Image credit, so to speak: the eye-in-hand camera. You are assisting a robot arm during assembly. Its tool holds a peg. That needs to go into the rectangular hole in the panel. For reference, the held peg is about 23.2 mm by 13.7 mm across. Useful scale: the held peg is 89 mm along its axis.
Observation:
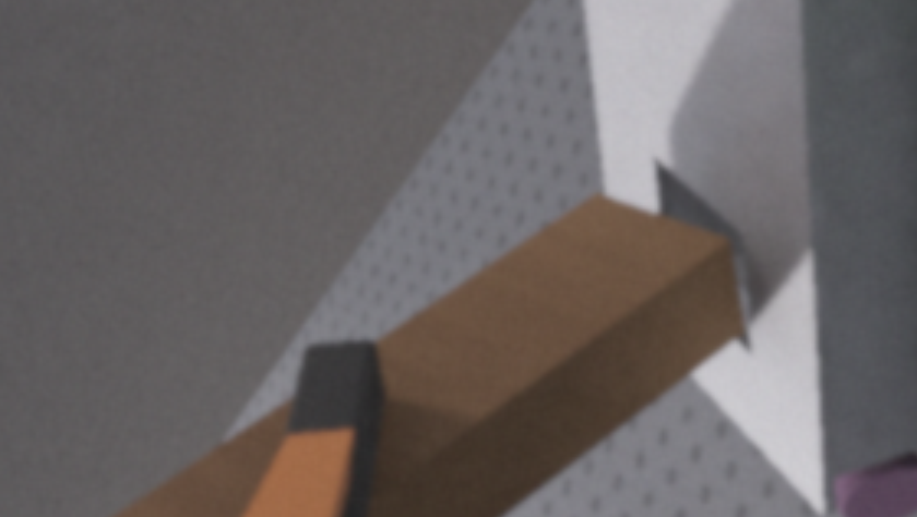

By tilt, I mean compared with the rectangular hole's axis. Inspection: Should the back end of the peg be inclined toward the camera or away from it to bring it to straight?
The back end should be inclined 15.4° away from the camera.

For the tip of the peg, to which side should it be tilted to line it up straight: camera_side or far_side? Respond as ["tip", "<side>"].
["tip", "camera_side"]

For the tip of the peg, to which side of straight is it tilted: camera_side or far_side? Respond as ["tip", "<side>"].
["tip", "far_side"]

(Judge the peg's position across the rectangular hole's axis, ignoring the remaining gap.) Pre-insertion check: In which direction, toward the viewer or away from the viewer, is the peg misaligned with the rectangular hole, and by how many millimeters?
Toward the viewer, 2.2 mm

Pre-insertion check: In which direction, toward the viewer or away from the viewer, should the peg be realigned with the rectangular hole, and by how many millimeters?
Away from the viewer, 2.2 mm

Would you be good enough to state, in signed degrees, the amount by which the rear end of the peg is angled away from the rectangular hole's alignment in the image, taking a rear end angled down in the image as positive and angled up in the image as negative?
+15.9°

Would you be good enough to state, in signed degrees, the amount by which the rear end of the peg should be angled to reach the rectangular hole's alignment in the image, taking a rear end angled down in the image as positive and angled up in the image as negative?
-15.9°

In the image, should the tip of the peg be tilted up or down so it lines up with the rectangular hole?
down
